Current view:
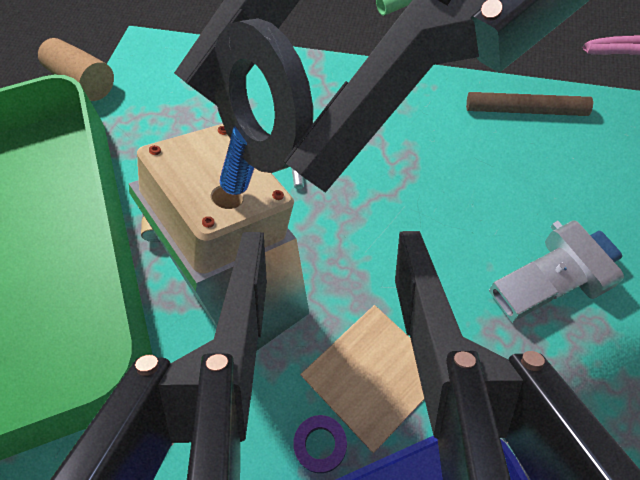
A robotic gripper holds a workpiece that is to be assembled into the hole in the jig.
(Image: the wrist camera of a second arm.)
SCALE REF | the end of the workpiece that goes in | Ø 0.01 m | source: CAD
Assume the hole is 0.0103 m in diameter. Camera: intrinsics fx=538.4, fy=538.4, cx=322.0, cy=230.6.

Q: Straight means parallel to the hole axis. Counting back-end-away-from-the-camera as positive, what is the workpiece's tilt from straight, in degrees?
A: -6 degrees

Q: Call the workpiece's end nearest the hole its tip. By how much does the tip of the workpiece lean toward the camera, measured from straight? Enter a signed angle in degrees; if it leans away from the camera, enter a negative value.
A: -6°

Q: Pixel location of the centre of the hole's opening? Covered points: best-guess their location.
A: [227, 196]

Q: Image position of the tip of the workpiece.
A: [233, 183]

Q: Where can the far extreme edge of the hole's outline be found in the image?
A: [228, 186]

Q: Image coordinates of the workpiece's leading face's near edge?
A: [232, 194]

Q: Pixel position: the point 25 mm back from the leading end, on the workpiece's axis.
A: [249, 132]

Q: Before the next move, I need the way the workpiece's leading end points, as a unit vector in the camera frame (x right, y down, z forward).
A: [-0.31, 0.54, 0.78]

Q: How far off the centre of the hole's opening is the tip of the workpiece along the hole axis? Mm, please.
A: 4.8 mm

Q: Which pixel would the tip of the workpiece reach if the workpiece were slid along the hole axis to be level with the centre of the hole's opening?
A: [232, 193]

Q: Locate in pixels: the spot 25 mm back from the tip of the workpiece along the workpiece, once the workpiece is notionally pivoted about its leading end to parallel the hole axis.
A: [241, 125]
